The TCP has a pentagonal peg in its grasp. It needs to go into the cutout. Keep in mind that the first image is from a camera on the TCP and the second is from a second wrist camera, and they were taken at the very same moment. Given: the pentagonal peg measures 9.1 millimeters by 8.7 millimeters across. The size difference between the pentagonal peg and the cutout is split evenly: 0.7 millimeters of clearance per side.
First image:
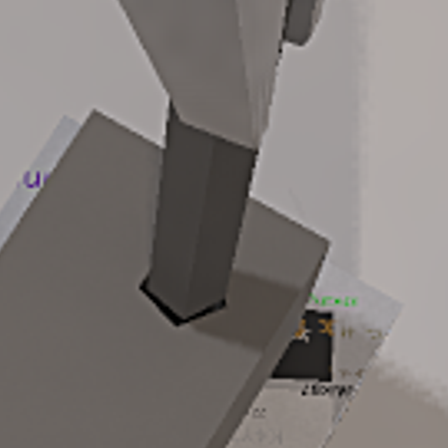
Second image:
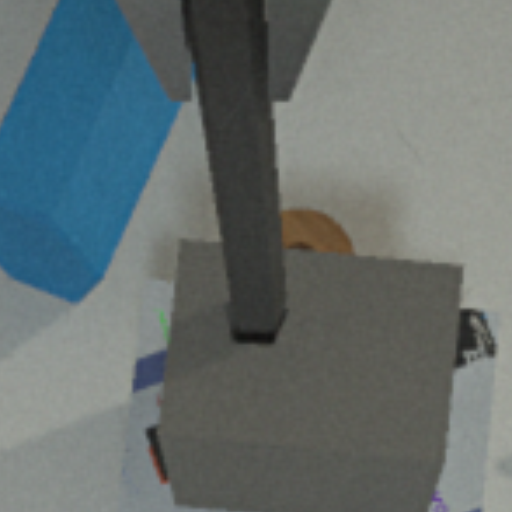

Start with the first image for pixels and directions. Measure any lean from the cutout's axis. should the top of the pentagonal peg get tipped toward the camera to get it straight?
yes

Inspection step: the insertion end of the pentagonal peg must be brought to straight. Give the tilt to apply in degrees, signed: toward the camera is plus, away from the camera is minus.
-2.6°

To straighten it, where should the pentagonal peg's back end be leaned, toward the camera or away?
It should be leaned toward the camera.

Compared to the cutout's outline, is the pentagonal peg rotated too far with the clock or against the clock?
against

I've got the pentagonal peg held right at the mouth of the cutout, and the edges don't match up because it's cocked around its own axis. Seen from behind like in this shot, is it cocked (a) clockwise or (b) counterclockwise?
b
